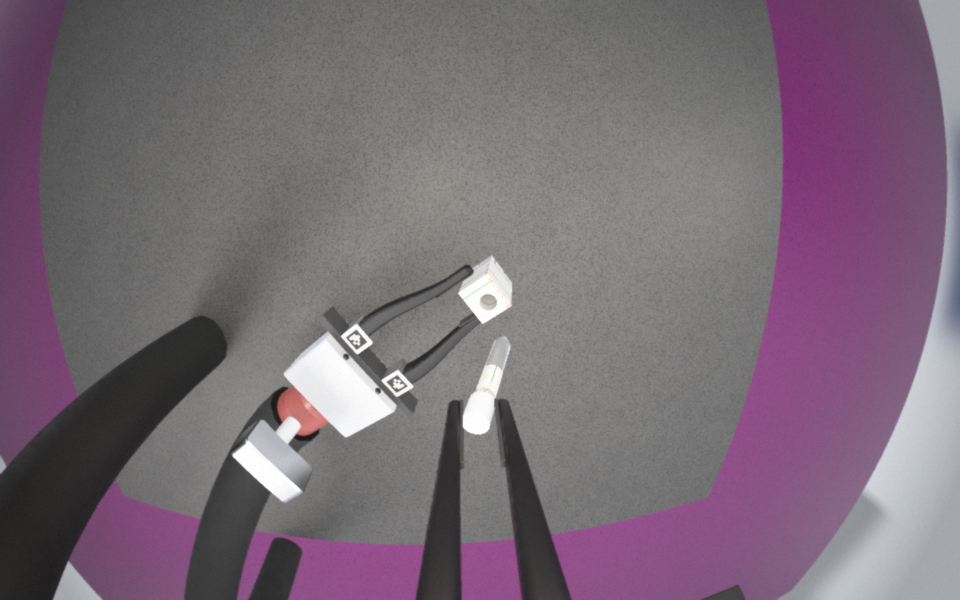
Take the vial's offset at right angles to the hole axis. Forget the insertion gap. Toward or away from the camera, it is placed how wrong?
Too far away from the camera
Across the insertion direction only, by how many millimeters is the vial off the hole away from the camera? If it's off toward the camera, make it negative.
+18.0 mm
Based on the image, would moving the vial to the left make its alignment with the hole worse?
No
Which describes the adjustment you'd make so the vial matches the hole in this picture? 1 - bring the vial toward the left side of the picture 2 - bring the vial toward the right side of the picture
1
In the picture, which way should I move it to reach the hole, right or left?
left
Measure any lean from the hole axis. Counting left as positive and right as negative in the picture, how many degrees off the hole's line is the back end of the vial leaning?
7°
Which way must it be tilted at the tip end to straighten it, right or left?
left
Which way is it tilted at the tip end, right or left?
right
